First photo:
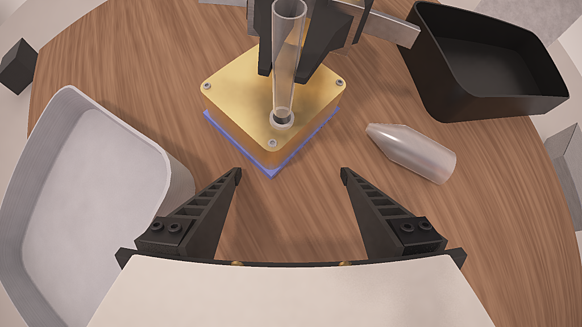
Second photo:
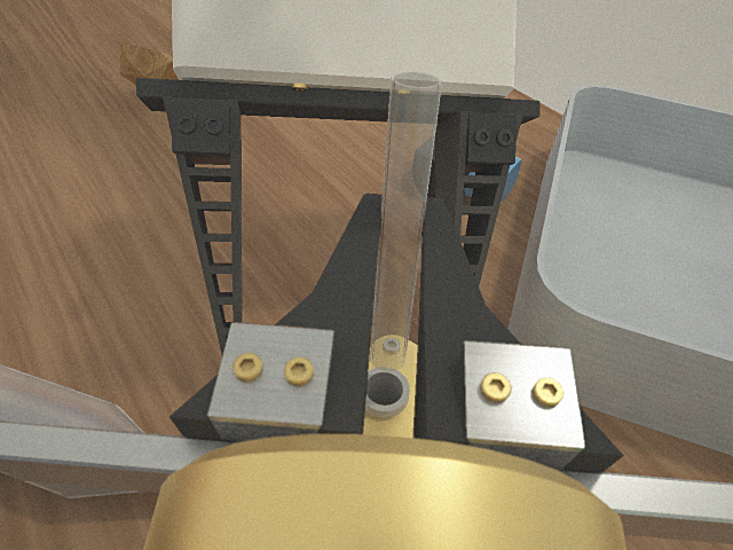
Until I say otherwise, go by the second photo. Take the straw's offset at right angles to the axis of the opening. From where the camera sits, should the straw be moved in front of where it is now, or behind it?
in front
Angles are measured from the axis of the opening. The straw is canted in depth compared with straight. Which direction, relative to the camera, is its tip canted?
Toward the camera
